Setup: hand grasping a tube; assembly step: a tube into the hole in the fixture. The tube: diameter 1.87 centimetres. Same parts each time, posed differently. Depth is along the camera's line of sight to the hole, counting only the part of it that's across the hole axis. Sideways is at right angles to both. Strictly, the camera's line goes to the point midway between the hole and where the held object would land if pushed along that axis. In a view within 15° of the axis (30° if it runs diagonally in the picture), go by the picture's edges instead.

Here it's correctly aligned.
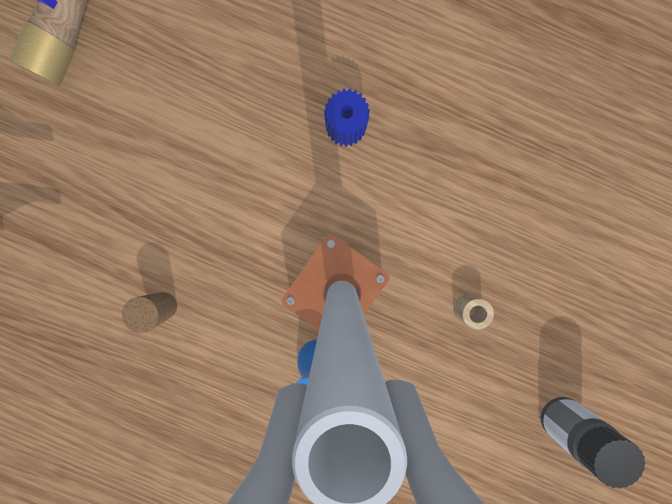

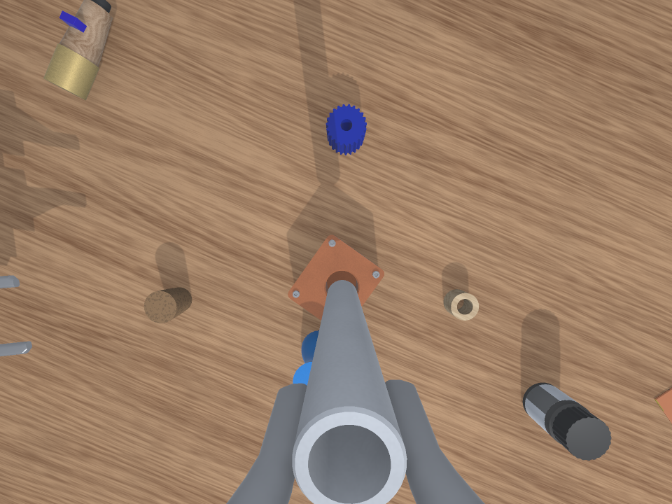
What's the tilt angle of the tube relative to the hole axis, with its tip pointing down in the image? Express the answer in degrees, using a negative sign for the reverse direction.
0

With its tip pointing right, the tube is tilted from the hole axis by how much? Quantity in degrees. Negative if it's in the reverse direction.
0

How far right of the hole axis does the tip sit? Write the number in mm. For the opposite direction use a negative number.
0.0

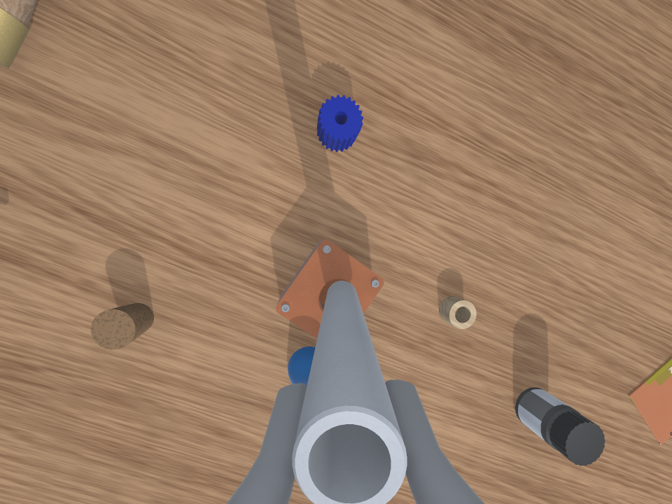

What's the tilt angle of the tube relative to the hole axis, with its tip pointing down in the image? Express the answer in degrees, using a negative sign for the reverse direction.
-1

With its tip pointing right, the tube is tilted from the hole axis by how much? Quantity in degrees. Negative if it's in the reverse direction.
8

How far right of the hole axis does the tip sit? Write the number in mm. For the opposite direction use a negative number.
1.8

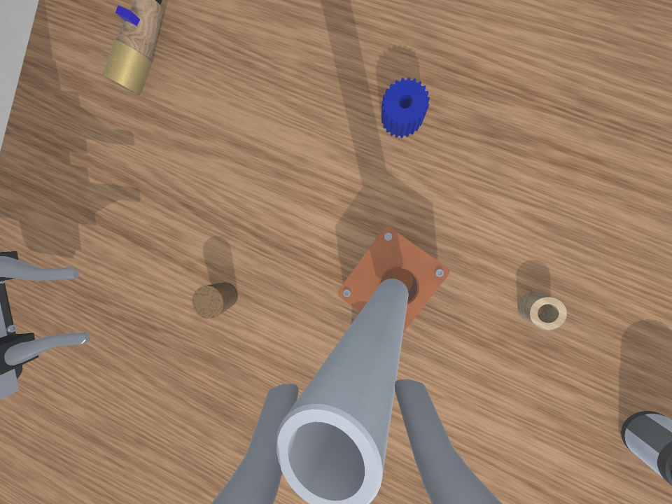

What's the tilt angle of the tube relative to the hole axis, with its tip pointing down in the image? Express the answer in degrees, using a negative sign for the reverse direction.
-1

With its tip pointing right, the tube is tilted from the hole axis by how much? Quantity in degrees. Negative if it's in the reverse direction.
8

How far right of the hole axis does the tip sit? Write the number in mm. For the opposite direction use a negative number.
-4.5

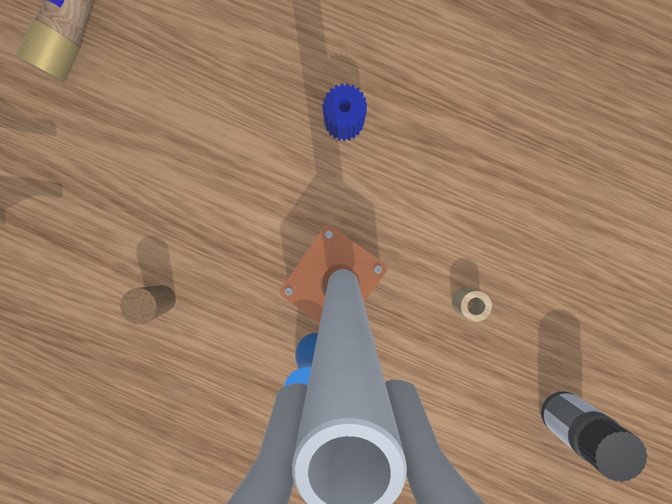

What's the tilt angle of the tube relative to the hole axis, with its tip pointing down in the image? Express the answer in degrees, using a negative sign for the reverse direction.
-5

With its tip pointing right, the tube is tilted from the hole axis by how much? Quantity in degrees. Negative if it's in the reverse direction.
0

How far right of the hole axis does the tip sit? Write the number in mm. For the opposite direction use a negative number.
2.1

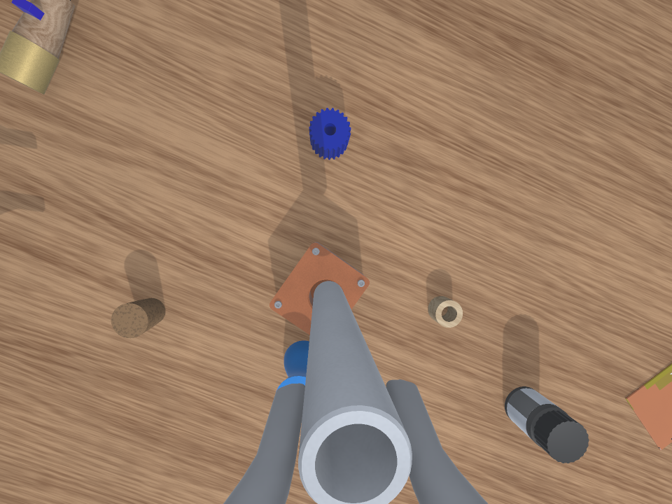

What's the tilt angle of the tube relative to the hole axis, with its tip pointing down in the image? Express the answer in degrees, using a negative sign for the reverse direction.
0

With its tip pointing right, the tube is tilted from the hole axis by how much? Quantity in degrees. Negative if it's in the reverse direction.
0

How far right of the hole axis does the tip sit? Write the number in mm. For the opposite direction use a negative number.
1.3

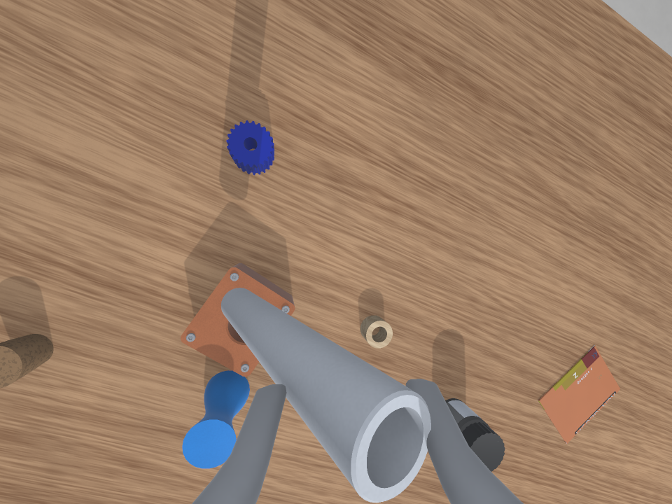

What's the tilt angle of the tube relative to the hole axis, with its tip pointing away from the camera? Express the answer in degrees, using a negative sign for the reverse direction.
9

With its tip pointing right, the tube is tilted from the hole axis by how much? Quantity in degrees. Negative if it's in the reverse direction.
-17

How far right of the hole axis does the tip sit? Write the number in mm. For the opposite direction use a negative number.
-9.9
